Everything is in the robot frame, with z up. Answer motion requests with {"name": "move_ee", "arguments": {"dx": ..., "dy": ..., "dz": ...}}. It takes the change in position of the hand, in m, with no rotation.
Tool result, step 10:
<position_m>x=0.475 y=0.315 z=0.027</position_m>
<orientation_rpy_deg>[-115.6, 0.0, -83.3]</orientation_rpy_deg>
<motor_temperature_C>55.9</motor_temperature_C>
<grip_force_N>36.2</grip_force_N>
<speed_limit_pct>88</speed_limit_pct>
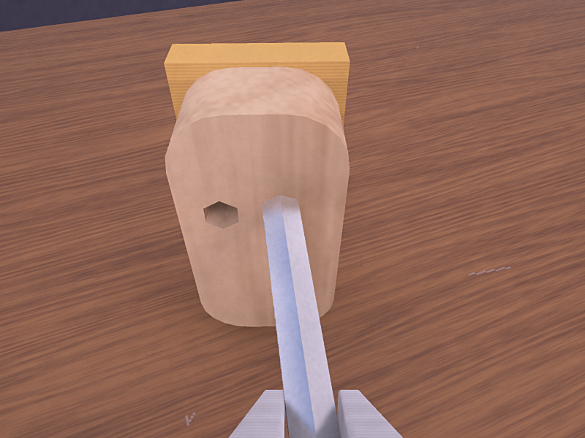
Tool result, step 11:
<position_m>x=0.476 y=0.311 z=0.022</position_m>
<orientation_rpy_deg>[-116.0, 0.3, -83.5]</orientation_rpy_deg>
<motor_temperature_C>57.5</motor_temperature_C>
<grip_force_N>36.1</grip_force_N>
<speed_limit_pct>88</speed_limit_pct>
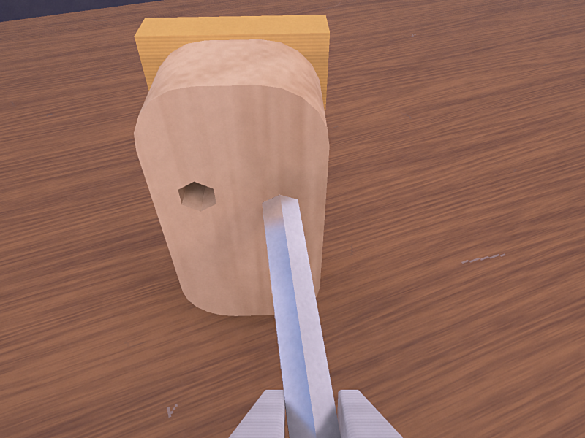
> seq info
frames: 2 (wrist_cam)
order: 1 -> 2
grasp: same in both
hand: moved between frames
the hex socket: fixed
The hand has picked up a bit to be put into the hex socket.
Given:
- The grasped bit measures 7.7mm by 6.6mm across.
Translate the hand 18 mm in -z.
{"name": "move_ee", "arguments": {"dx": 0.000, "dy": 0.000, "dz": -0.018}}

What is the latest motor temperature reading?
57.5 C
